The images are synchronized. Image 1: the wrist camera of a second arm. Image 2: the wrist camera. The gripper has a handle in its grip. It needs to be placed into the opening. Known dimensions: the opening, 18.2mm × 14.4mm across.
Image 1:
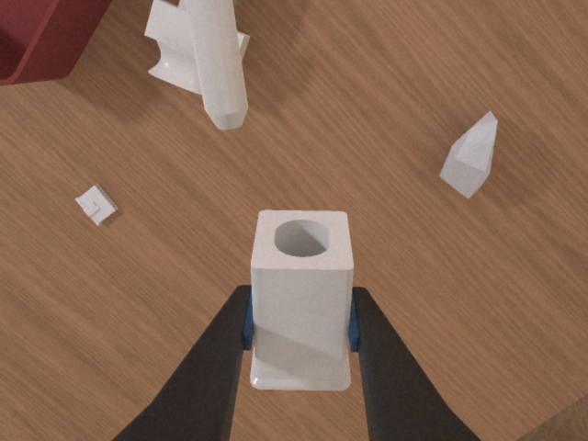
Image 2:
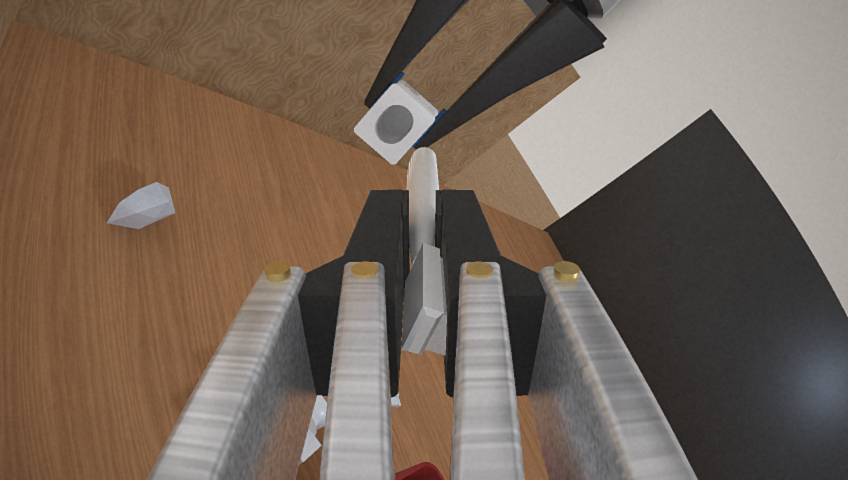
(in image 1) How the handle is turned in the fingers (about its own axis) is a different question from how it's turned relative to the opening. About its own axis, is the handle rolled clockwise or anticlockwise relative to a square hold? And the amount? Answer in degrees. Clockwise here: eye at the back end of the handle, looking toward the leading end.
clockwise, 22°
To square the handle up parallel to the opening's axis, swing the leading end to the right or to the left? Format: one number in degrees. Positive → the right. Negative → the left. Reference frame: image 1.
-6
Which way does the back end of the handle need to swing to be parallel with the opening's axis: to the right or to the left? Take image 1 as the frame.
right
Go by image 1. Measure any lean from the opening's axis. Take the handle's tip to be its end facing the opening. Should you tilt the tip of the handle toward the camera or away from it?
away
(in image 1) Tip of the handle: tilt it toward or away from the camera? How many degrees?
Away, 5°
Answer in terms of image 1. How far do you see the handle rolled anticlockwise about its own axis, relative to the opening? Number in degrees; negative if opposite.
+20
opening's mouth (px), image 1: (302, 237)
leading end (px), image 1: (229, 125)
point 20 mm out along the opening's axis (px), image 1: (303, 165)
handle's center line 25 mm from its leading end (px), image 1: (209, 7)
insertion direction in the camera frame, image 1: [-0.01, 0.87, 0.50]
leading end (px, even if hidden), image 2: (422, 160)
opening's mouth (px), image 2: (393, 124)
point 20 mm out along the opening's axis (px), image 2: (389, 129)
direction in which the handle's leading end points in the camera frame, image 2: [0.00, -0.47, 0.88]
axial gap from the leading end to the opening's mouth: 30.0 mm
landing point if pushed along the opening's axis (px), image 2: (424, 149)
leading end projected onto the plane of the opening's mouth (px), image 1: (235, 237)
